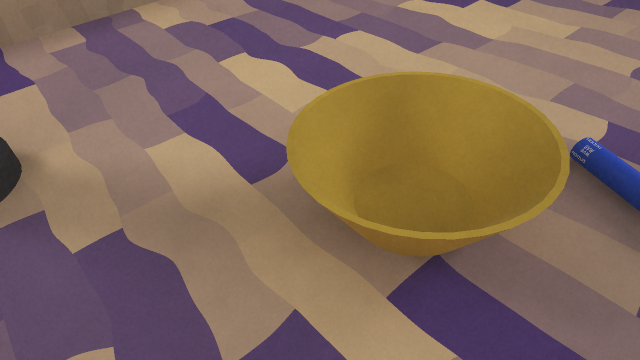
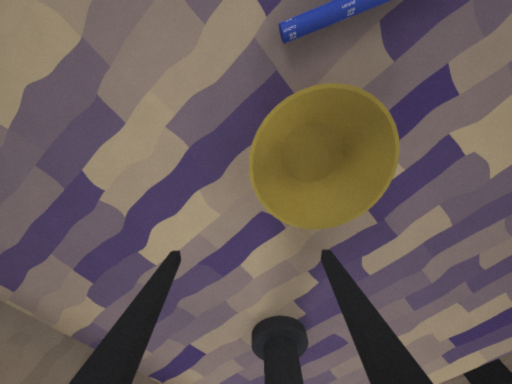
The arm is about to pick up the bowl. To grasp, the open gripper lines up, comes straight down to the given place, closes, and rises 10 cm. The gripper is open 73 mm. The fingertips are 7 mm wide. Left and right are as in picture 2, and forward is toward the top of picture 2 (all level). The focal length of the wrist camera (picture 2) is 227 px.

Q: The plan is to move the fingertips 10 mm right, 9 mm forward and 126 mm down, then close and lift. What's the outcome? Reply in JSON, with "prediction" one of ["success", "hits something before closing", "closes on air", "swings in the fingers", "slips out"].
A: {"prediction": "swings in the fingers"}

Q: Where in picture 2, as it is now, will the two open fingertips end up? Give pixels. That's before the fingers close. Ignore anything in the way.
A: [224, 166] and [296, 166]

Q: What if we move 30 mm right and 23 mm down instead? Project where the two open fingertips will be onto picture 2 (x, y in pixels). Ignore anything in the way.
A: [240, 229] and [358, 229]

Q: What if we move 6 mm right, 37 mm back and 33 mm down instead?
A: [208, 267] and [310, 266]

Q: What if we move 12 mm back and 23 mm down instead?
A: [193, 247] and [309, 246]
